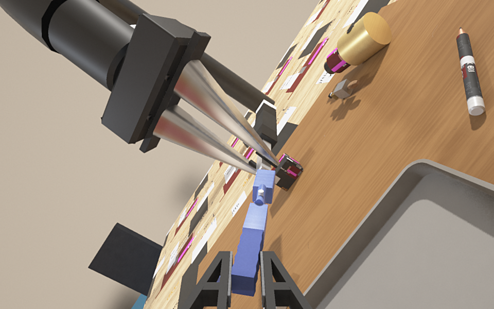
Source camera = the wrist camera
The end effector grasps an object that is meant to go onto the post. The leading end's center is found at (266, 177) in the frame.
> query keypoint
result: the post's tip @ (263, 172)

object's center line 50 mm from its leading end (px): (254, 231)
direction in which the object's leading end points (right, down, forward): [0.18, -0.47, 0.87]
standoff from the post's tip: 12 mm
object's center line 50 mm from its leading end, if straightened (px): (264, 231)
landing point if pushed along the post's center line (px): (266, 168)
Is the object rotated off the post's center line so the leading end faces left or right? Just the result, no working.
right
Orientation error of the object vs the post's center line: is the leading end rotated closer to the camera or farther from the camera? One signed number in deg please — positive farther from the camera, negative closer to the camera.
-1
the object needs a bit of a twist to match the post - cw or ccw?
cw
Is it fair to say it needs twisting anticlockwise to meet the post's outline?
No
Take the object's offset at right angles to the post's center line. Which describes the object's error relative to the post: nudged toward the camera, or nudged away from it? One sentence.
It's nudged toward the camera.
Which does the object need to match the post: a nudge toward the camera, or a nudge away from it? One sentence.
It needs a nudge away from the camera.
